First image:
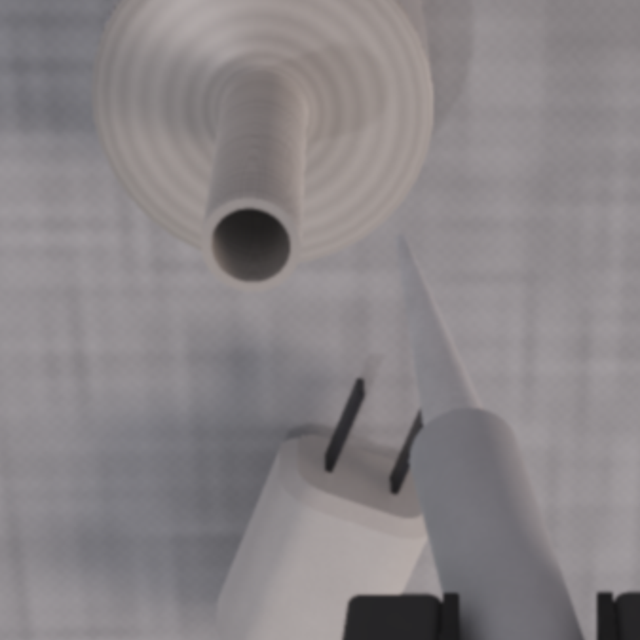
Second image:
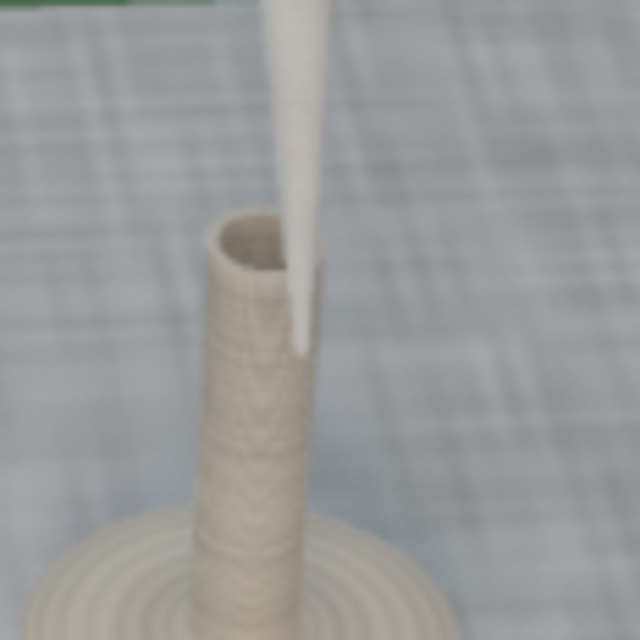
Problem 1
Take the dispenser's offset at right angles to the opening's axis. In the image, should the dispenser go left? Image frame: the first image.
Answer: Yes
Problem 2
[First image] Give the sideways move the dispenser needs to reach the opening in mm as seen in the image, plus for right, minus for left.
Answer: -20 mm
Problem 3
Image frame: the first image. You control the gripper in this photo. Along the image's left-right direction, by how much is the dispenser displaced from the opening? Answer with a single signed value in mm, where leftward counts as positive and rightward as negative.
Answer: -20 mm
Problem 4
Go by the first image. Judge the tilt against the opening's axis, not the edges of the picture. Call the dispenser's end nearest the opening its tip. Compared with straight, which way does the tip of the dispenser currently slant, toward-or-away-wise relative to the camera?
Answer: Toward the camera
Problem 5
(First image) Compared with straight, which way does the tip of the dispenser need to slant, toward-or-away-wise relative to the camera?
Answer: Away from the camera
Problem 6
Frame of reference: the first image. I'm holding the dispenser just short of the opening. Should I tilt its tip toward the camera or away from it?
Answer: Away from the camera.
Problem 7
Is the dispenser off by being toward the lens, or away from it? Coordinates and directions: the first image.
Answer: Toward the lens, 2 mm.
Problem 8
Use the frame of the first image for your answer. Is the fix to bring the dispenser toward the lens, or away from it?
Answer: Away from the lens, 2 mm.
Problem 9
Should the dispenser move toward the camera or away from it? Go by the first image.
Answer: away
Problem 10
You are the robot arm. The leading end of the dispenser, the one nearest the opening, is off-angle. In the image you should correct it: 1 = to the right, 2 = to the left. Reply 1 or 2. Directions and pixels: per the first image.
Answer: 1
